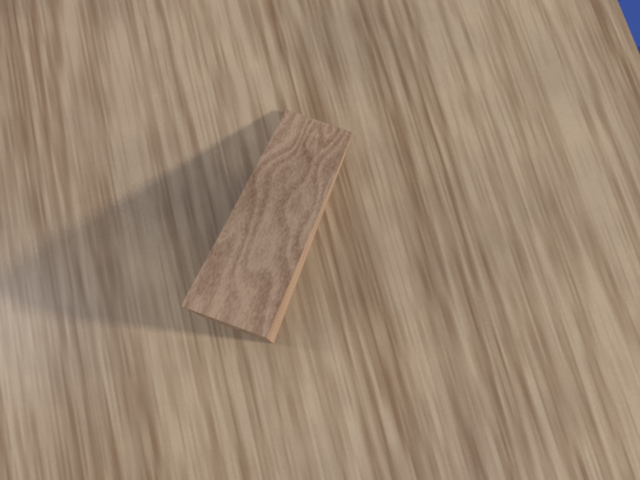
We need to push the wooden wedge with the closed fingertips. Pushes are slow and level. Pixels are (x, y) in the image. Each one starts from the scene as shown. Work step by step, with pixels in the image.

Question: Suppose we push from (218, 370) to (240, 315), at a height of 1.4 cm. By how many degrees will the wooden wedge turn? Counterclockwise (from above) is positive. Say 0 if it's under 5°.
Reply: Center of mass: (266, 246)
The line of the push goes through the center of mass.
That leaves almost no lever to turn it.
Answer: 0

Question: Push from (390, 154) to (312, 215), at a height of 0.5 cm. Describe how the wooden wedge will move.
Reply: Center of mass: (266, 246)
The line of the push goes through the center of mass.
The fingertip meets that side 59° from head-on, so it slides along it, and the force ends up right of the center of mass.
That turns it counterclockwise.
Answer: It slides, and turns counterclockwise by about 15° (seen from above).
